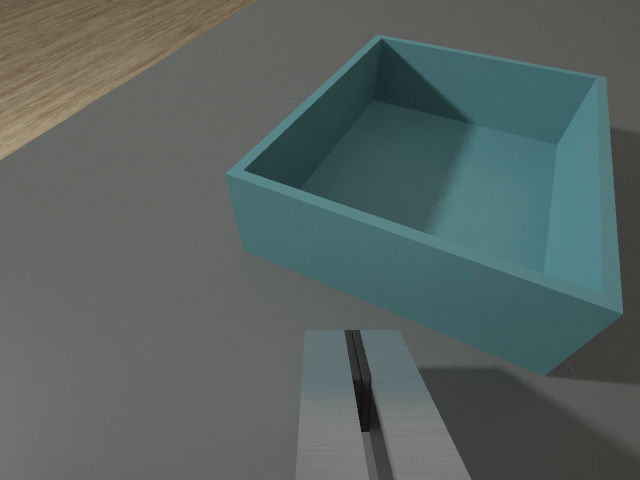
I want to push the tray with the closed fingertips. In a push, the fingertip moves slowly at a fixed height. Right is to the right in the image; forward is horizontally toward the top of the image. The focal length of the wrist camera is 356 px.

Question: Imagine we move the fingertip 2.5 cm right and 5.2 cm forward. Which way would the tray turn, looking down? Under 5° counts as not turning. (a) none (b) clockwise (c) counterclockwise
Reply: a

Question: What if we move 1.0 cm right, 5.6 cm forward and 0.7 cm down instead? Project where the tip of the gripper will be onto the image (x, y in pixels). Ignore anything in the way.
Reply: (366, 226)

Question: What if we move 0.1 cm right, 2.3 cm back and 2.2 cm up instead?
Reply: (369, 416)

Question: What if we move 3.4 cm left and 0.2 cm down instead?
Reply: (232, 354)
